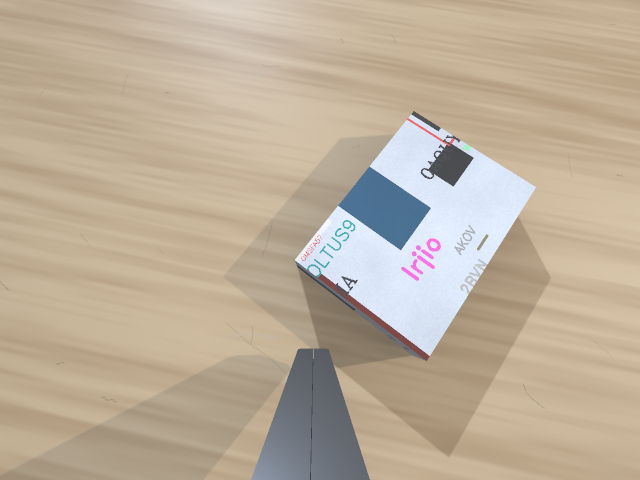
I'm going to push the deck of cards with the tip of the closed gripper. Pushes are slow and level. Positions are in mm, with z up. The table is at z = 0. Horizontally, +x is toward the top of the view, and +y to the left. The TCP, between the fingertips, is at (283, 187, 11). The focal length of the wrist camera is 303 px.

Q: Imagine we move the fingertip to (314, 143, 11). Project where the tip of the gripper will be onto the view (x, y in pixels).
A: (421, 274)

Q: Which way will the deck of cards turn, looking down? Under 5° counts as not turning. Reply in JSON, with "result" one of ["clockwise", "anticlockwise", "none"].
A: {"result": "anticlockwise"}
